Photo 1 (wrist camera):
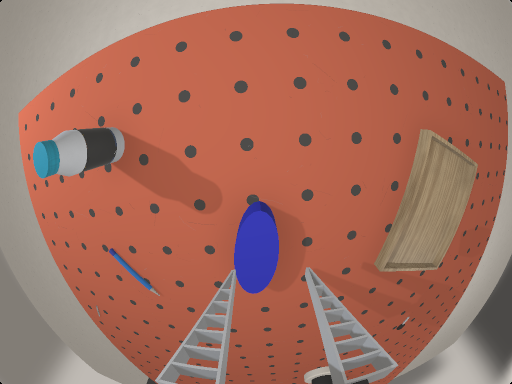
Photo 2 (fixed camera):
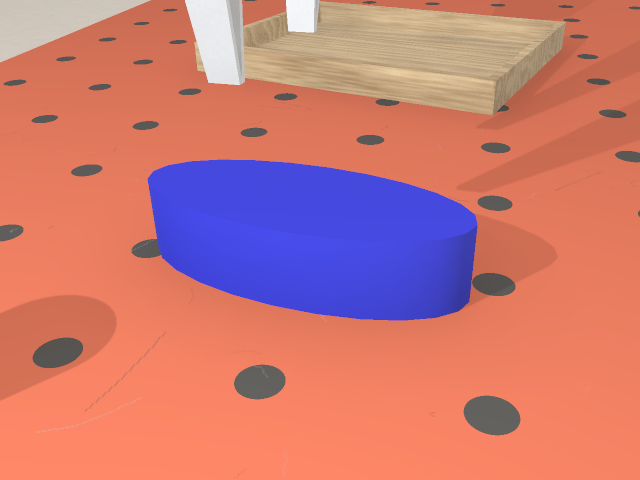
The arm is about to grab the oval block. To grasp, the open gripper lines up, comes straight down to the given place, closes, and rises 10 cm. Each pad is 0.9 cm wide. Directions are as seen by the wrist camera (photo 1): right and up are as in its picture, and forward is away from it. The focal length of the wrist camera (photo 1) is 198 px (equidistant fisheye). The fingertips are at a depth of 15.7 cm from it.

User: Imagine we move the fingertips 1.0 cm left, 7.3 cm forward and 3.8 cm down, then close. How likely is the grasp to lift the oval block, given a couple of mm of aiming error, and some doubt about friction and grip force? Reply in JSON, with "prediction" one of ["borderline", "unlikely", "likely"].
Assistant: {"prediction": "borderline"}

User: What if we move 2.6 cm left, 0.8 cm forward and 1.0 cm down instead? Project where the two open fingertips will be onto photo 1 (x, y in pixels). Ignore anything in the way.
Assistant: (208, 278) and (273, 279)

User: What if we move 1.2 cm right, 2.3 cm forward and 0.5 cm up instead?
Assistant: (251, 259) and (312, 256)

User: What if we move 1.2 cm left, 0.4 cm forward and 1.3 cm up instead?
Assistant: (221, 257) and (291, 256)

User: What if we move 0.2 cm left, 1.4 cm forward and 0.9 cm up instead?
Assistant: (234, 258) and (299, 257)

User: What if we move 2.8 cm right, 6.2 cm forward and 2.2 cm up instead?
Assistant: (266, 233) and (316, 231)

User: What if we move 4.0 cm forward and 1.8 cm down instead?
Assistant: (240, 274) and (295, 272)

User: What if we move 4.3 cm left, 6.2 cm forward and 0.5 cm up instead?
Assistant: (204, 247) and (255, 247)

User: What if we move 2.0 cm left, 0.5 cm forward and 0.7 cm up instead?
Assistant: (214, 263) and (282, 262)
